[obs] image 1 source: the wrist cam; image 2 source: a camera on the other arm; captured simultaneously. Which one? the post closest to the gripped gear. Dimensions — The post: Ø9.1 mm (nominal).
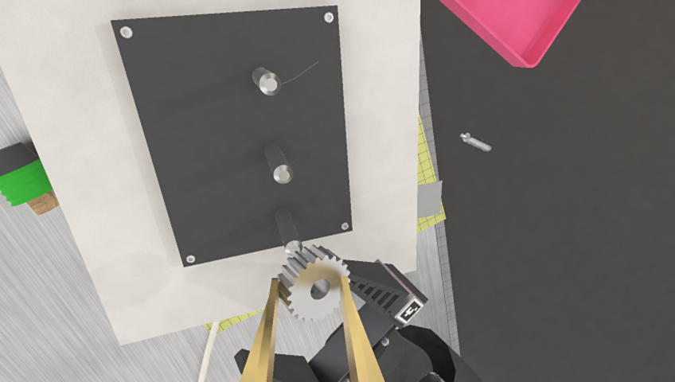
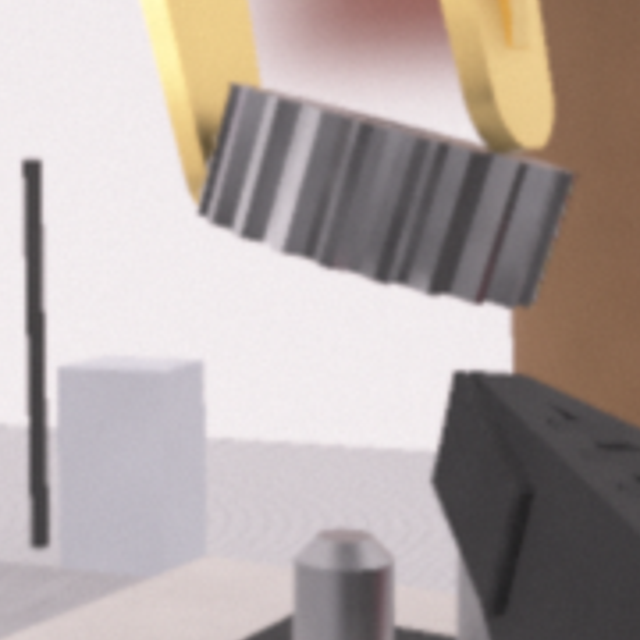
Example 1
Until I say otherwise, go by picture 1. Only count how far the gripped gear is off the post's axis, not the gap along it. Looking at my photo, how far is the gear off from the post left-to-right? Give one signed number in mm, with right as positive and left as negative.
+1.3 mm
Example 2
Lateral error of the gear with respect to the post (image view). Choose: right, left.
Right
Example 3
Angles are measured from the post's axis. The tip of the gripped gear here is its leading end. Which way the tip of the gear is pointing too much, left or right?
It points too much to the left.
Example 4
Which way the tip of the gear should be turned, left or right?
It should be turned to the right.
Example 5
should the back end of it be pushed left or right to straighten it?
left
